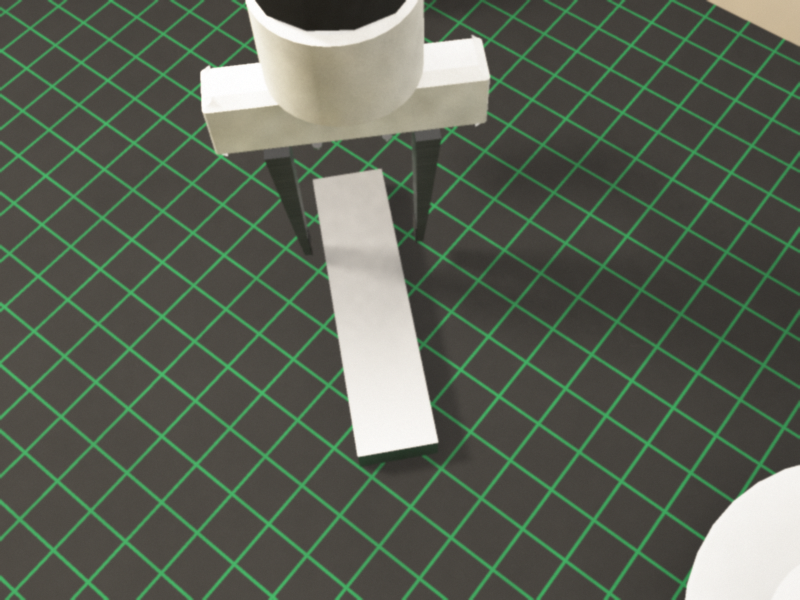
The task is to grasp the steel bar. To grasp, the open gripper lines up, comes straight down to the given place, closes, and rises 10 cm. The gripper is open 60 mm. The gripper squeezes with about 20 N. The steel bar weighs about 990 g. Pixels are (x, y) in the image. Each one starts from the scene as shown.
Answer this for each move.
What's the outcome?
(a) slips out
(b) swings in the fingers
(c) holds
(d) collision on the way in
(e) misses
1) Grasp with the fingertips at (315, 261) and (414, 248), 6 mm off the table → b
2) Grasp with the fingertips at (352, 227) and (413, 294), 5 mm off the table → d
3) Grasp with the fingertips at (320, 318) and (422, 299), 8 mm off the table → c
